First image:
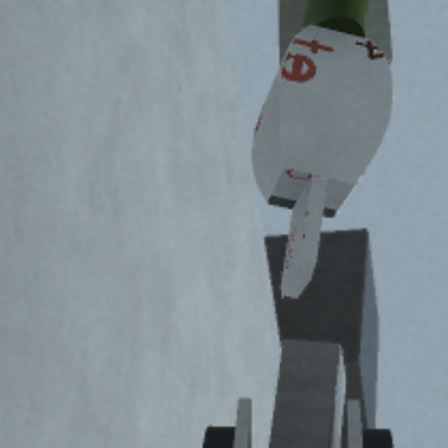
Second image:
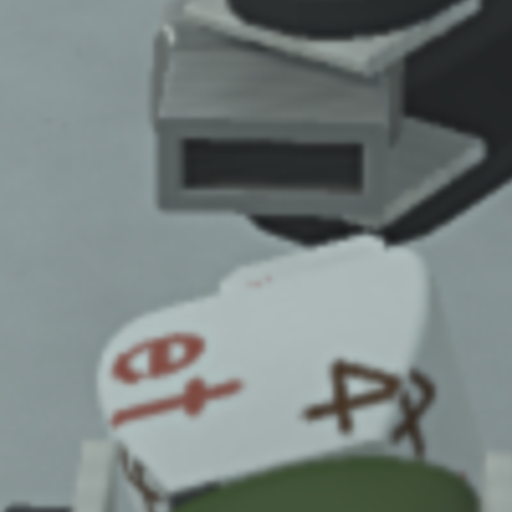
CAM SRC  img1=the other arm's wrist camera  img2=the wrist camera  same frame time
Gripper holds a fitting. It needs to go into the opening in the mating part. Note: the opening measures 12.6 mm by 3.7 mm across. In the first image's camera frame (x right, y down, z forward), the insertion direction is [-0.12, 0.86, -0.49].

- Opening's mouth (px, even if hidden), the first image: (316,361)
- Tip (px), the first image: (295,290)
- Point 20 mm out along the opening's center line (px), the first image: (332,216)
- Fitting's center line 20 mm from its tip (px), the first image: (315,152)
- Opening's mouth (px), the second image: (271,167)
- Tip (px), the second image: (306,262)
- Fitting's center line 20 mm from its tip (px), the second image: (302,400)
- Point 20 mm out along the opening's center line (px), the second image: (263,291)
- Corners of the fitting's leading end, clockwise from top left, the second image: (238,268), (367,233), (374,257), (245,291)
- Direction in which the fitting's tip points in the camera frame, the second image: [0.02, -0.23, 0.97]
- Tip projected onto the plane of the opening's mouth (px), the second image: (307,214)
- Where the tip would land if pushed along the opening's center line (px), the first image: (287,352)

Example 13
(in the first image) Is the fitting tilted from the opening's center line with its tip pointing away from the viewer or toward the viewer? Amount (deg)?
0°

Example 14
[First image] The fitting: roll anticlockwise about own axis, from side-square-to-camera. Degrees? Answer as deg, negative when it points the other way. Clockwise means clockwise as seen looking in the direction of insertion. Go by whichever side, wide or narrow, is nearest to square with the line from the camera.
10

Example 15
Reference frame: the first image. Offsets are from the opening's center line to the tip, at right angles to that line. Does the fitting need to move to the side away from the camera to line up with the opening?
Yes

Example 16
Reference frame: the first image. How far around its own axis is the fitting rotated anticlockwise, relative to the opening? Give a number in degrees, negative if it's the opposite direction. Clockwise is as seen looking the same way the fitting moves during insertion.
18

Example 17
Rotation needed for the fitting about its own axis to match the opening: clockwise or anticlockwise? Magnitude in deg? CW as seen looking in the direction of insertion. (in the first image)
18° clockwise

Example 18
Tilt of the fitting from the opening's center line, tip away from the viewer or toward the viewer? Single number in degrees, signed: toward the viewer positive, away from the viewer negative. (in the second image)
-1
